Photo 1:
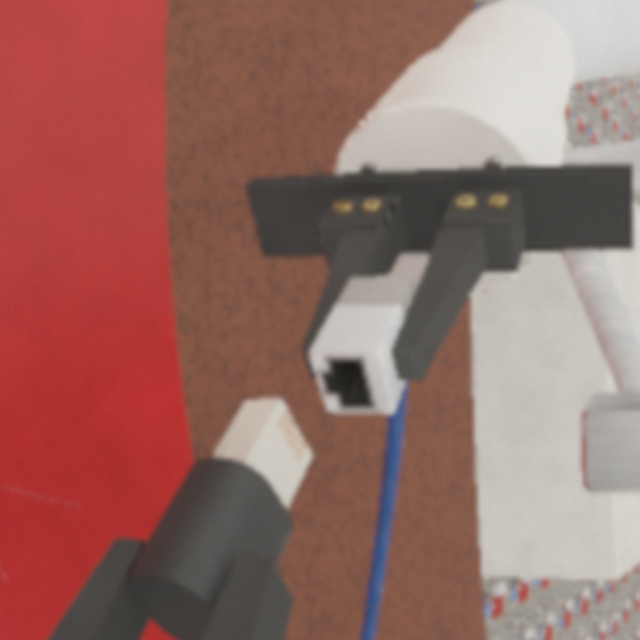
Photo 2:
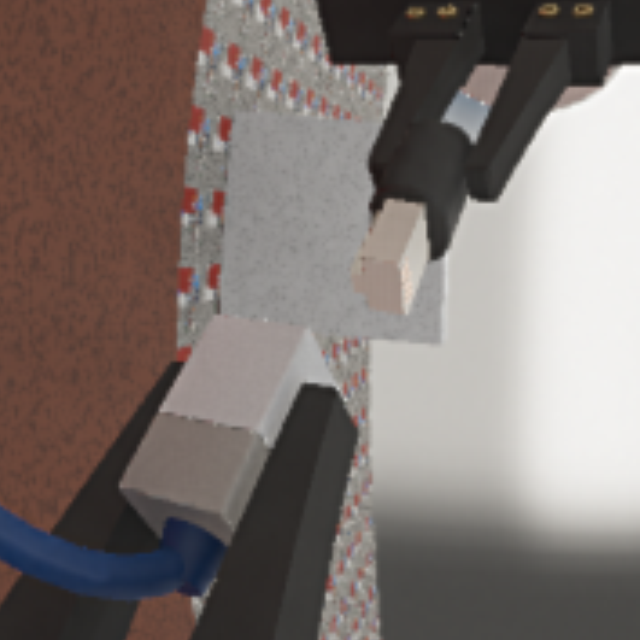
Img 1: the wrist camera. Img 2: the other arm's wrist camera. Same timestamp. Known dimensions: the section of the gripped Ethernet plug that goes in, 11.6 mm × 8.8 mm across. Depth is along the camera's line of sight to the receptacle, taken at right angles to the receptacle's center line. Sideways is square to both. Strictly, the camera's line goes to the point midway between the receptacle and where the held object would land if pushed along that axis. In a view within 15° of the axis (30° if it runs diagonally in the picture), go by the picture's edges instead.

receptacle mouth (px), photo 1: (351, 383)
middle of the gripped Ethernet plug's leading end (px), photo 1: (279, 427)
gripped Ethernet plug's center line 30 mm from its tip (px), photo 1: (200, 579)
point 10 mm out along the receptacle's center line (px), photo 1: (336, 418)
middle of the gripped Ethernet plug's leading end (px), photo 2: (383, 288)
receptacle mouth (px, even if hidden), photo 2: (280, 360)
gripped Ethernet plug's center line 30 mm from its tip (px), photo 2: (431, 174)
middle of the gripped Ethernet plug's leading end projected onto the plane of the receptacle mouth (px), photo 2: (320, 432)
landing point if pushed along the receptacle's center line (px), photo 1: (335, 320)

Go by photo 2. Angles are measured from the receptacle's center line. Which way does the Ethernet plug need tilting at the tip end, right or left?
Left

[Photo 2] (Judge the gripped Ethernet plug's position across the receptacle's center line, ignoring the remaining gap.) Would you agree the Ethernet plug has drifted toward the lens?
No

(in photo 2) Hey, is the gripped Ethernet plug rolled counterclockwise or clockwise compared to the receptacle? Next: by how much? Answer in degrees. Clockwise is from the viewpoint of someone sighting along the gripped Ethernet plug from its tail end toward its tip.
counterclockwise, 9°

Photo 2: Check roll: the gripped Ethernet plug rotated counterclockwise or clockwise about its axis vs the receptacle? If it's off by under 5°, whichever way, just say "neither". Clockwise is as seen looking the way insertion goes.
counterclockwise
